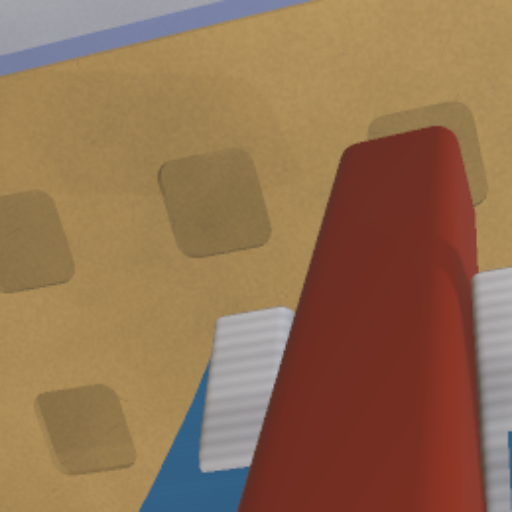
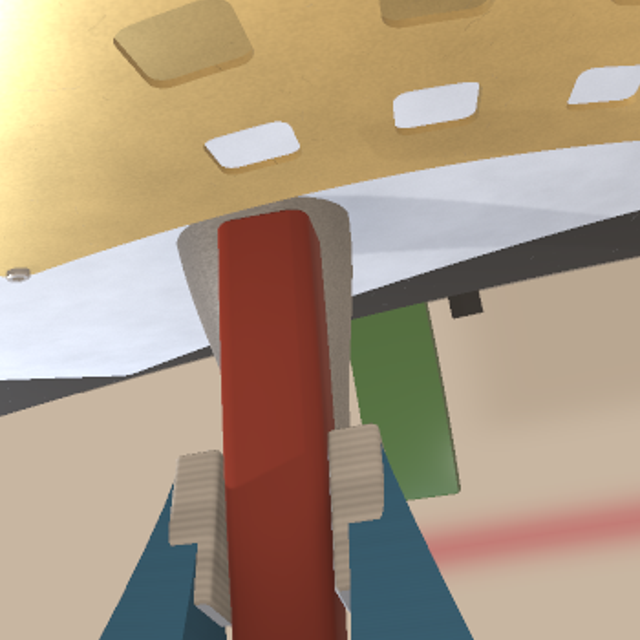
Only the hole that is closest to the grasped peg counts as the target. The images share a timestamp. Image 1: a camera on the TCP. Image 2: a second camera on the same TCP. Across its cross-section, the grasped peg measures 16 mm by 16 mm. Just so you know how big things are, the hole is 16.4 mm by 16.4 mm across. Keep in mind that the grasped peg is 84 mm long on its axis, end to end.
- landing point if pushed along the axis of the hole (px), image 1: [426, 161]
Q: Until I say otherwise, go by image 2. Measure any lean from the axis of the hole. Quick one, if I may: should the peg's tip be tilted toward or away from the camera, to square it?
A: Toward
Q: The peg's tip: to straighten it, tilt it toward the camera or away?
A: Toward, by 9°.
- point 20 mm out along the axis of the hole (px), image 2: [271, 246]
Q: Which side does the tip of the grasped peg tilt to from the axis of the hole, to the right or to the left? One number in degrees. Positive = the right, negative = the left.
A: +6
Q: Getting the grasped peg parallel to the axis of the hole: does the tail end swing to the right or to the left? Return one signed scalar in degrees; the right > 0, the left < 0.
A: +6
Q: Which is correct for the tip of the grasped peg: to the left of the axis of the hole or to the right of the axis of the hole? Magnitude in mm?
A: 0.2 mm right
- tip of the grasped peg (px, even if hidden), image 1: [408, 189]
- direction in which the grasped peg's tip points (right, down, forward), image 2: [-0.05, -0.98, 0.19]
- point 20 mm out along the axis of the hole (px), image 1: [407, 192]
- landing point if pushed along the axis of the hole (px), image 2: [255, 149]
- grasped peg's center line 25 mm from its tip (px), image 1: [399, 273]
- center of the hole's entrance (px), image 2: [254, 149]
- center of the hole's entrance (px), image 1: [427, 161]
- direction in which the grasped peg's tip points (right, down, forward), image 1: [0.05, -0.43, 0.90]
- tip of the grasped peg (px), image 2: [270, 234]
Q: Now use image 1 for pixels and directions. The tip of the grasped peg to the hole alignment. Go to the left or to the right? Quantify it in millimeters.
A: 0.2 mm right
